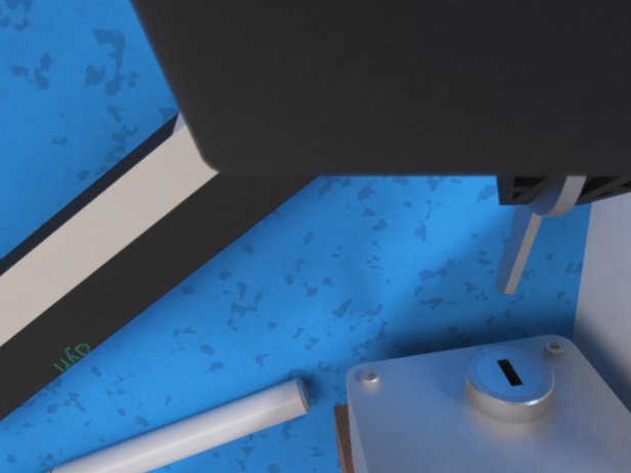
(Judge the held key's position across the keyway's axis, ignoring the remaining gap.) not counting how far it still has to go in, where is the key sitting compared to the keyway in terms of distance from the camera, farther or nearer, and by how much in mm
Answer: farther, 3.3 mm
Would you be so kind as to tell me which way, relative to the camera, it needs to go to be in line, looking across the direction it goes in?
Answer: Toward the camera
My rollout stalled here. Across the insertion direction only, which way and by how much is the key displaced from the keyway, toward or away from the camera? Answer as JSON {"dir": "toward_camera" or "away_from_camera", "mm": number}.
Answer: {"dir": "away_from_camera", "mm": 3.3}
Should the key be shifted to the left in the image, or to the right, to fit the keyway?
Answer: It should be shifted to the right.
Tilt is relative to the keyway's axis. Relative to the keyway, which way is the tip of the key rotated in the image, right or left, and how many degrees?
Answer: Left, 12 degrees
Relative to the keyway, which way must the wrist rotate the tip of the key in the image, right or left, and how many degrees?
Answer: Right, 12 degrees
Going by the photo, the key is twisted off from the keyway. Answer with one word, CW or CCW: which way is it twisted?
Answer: CW
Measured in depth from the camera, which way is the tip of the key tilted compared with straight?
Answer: Away from the camera
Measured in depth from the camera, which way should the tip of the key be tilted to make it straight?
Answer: Toward the camera
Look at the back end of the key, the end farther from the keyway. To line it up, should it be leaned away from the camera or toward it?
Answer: Away
